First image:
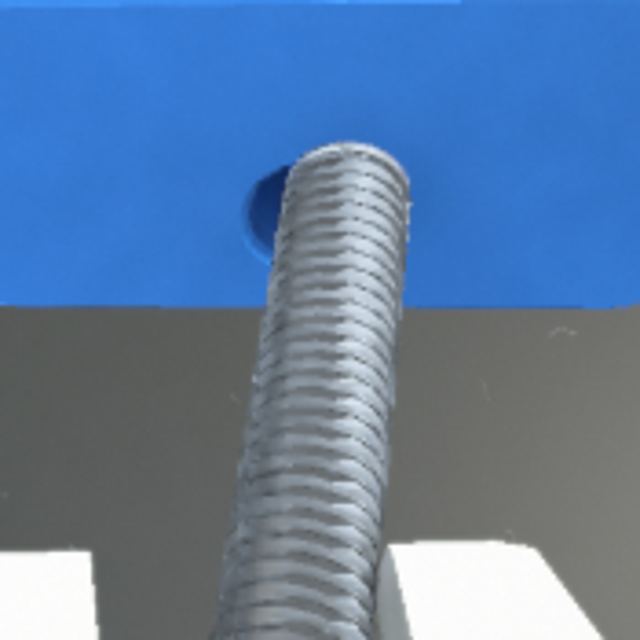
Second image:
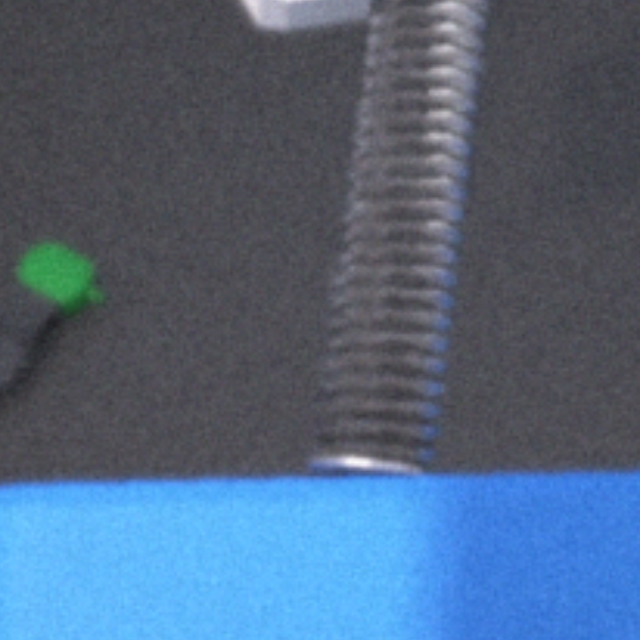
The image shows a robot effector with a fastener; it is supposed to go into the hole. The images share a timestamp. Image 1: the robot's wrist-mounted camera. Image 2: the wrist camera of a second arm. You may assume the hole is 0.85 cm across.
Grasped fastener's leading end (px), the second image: (368, 477)
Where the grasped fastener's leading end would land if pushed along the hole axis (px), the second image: (369, 492)
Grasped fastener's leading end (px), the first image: (347, 187)
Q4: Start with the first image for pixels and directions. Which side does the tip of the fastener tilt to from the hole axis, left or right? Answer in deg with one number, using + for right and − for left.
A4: 10
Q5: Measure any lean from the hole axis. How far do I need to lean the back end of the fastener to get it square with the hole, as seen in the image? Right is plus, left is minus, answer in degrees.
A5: 10°
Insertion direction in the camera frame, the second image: [0.02, 1.00, -0.07]
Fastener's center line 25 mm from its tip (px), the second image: (418, 90)
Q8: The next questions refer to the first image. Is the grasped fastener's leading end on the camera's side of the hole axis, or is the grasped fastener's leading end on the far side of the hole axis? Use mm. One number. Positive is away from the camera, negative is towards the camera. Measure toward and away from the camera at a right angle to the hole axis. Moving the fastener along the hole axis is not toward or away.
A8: -2.9
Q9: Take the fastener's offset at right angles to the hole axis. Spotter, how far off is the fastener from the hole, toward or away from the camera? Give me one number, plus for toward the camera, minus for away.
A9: +2.9 mm
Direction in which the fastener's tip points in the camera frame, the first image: [0.24, -0.72, 0.65]
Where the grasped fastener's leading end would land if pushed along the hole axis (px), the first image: (346, 178)
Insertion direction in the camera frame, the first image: [0.08, -0.71, 0.70]
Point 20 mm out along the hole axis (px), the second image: (378, 188)
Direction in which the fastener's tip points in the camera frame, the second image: [-0.14, 0.98, -0.10]
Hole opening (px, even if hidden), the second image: (388, 494)
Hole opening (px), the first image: (314, 217)
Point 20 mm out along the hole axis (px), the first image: (341, 447)
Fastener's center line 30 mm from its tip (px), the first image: (300, 570)
